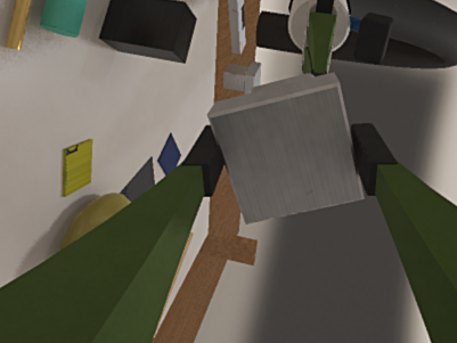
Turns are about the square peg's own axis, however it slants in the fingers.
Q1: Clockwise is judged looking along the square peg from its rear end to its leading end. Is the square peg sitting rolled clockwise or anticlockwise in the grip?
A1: anticlockwise
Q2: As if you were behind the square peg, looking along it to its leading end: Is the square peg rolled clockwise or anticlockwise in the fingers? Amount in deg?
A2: 14° anticlockwise
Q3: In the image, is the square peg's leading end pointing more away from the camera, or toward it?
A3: away
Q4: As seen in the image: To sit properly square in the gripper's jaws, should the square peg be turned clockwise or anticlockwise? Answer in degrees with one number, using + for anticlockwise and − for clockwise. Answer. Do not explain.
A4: -14
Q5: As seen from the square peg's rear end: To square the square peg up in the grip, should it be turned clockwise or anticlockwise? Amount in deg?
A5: 14° clockwise
